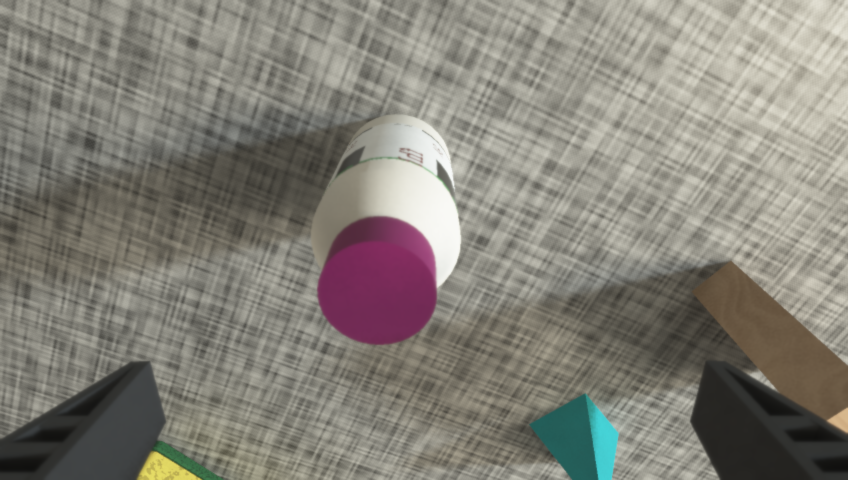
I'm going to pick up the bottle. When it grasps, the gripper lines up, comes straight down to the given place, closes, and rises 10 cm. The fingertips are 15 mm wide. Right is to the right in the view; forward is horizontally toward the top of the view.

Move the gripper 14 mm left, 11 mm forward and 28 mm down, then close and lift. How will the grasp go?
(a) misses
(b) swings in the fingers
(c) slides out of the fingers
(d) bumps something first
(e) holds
e

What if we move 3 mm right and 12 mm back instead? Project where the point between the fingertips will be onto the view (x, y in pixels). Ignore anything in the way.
(442, 436)

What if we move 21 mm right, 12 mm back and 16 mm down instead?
(514, 386)

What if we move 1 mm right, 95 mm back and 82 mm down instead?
(428, 438)

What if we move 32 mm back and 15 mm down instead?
(426, 452)

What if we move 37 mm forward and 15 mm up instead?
(428, 262)

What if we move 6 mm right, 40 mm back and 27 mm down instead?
(449, 439)

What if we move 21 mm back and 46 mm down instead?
(426, 342)
